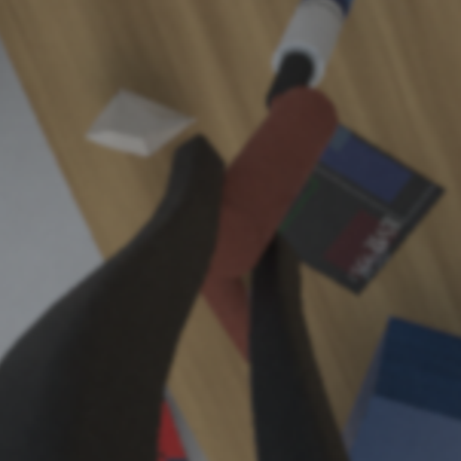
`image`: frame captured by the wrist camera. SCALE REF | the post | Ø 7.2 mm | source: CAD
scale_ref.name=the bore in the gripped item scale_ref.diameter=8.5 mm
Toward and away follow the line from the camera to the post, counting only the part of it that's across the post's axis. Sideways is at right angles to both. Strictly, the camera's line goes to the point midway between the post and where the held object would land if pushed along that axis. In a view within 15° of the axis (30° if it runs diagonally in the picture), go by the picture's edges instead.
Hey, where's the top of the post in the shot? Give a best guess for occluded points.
(269,128)

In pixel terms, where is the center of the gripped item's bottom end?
(307,116)

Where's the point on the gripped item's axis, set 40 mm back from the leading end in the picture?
(239,214)

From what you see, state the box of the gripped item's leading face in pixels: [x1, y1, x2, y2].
[276, 86, 338, 145]

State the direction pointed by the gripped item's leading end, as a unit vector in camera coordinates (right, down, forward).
[0.20, -0.24, 0.95]

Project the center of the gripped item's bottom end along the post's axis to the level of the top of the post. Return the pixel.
(311,106)

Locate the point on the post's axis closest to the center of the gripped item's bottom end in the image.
(265,138)

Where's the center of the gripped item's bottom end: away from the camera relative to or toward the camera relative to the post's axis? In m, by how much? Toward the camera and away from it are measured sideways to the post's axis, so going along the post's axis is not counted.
toward, 0.0077 m

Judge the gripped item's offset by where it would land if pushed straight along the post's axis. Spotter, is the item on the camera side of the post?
Yes

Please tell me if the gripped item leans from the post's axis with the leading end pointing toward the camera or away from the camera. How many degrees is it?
away, 5 degrees

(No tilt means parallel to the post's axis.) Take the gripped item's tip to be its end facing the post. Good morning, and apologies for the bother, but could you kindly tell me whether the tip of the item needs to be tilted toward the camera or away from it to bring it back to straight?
Toward

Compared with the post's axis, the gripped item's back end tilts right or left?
left

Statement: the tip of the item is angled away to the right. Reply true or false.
true
